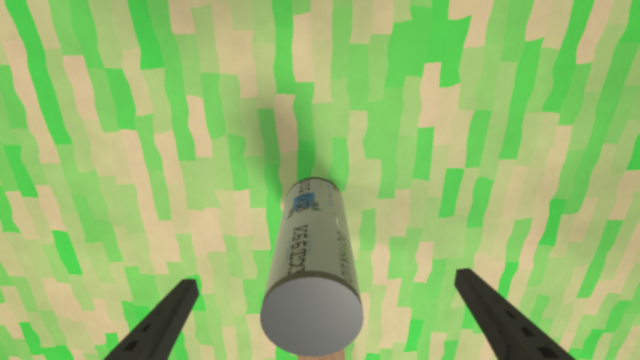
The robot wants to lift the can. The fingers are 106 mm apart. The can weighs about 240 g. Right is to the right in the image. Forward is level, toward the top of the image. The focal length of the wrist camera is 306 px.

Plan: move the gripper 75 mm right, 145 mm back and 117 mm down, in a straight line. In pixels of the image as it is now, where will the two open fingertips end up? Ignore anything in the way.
[345, 322] and [457, 318]

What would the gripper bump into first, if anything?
The can
